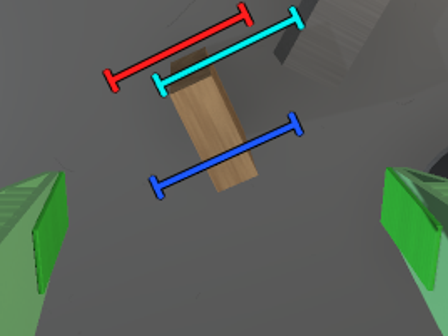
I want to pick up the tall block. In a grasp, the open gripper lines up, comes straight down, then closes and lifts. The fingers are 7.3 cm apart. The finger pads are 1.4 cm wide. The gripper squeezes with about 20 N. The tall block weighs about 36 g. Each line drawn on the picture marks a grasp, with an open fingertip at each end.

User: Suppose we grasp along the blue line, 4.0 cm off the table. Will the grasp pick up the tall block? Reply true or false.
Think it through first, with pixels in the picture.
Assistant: Open fingertips: (156, 187) and (295, 124)
Way in: clear.
The fingers overlap it by 2.2 cm from their tips.
Width at the pads: 1.9 cm
Once gripped, the pads press on it head-on.
Weight: about 36 g
Center of mass: (210, 114), 2.1 cm horizontally from the middle of where it's gripped
The pads can hold that.
Answer: true
